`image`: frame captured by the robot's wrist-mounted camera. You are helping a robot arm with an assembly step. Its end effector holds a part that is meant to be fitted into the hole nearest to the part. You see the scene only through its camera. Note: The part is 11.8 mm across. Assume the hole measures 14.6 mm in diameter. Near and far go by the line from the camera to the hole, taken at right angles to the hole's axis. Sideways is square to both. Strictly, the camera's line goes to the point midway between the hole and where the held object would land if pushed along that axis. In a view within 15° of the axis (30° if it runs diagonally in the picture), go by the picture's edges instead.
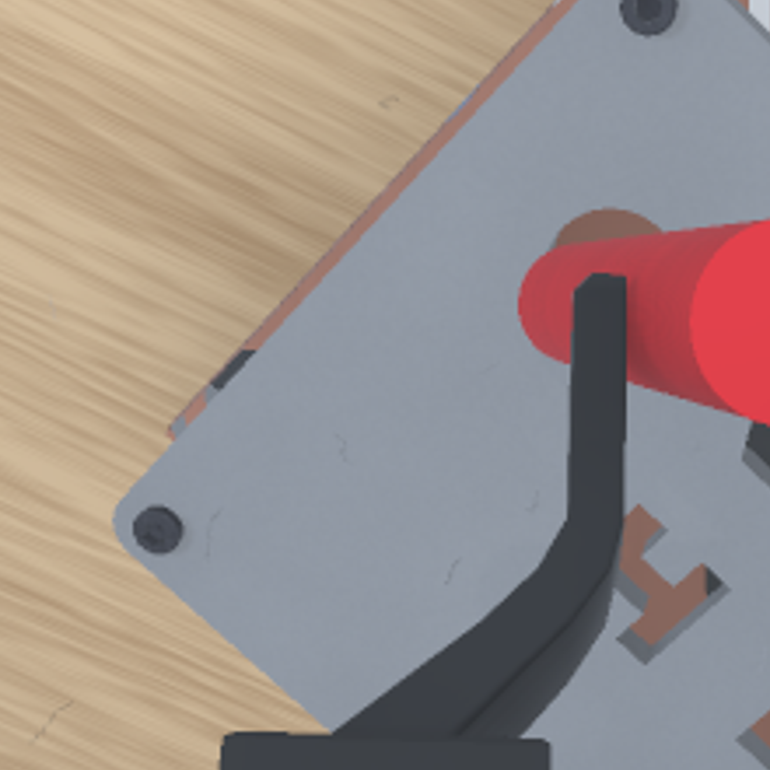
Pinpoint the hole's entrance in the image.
(613, 276)
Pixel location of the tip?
(578, 304)
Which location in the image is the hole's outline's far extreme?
(579, 332)
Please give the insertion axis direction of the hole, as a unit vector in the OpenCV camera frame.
[0.18, -0.34, 0.93]
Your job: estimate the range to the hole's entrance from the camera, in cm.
19.0 cm
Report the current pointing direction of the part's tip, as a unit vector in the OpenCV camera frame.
[-0.17, -0.04, 0.98]
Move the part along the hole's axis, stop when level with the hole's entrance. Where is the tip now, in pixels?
(601, 266)
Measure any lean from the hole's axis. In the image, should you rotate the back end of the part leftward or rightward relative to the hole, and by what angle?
Leftward, 8.4°
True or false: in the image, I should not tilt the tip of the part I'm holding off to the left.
True
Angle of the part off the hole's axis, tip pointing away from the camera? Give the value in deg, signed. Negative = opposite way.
25.3
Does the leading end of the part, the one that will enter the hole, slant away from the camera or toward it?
away
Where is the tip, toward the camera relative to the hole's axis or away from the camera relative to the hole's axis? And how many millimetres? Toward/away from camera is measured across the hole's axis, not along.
Toward, 0.3 mm
